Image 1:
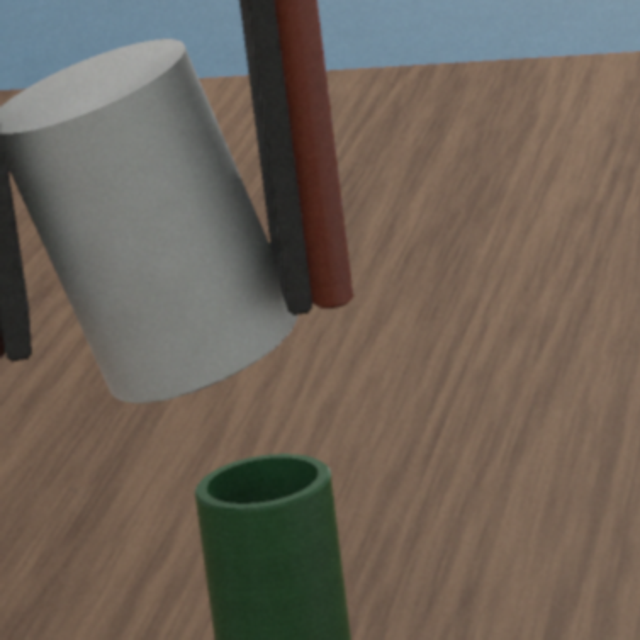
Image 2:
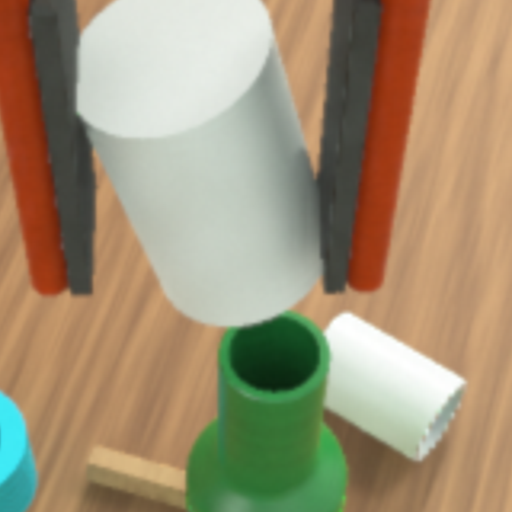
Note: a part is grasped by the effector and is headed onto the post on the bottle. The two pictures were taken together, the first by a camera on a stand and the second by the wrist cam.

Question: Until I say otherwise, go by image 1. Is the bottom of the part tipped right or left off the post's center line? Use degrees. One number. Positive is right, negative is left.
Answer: 15
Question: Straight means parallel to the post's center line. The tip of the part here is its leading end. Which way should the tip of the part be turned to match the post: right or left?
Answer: Left
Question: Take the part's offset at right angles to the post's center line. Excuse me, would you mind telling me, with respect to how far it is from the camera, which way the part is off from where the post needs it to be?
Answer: Too far from the camera
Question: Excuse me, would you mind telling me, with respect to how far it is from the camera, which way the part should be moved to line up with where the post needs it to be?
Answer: Nearer the camera
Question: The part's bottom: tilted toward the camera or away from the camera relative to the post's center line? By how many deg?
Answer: 0°
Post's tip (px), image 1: [262, 480]
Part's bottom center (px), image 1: [205, 352]
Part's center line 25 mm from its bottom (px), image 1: [91, 93]
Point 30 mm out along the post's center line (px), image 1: [219, 148]
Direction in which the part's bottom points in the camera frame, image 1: [0.31, 0.90, 0.31]
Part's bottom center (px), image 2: [244, 253]
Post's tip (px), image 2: [274, 353]
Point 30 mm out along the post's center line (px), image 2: [288, 145]
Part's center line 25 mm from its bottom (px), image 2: [169, 61]
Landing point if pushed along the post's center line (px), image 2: [242, 320]
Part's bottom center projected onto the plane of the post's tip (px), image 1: [221, 469]
